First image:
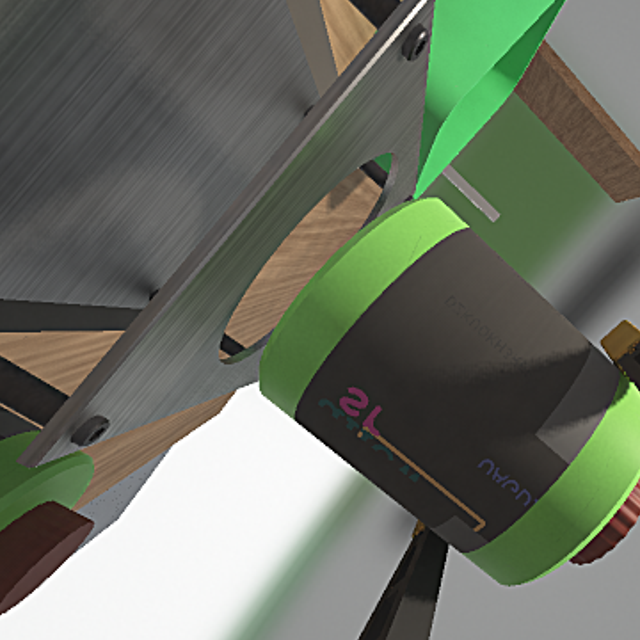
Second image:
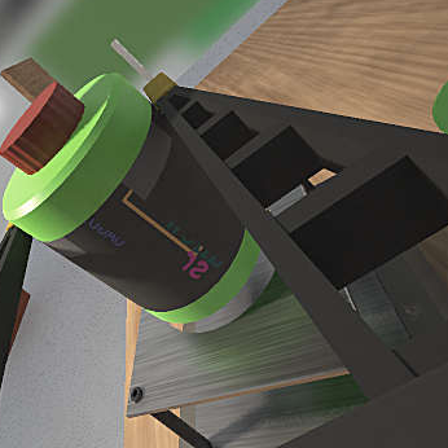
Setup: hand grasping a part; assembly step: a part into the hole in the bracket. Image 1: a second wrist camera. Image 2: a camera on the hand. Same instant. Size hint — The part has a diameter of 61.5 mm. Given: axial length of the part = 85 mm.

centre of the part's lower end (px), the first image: [353, 296]
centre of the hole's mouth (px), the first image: [315, 262]
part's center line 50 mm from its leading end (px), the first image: [508, 431]
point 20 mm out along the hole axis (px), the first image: [385, 318]
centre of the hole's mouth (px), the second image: [211, 259]
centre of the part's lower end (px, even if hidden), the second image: [193, 246]
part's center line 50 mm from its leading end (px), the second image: [104, 177]
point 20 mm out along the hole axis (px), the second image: [178, 229]
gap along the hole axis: 11.5 mm
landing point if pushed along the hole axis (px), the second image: [212, 263]
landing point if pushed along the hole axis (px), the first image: [311, 263]
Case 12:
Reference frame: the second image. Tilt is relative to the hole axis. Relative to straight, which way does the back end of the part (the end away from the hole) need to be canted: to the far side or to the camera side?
Far side
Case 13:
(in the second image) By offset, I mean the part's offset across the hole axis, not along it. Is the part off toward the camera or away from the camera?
toward the camera
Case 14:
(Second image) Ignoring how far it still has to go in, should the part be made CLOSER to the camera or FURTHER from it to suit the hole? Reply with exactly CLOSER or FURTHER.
FURTHER
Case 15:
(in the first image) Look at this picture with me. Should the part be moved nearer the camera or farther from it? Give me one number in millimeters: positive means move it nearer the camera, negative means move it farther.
-2.8 mm
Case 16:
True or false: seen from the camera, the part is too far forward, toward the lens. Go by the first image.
True
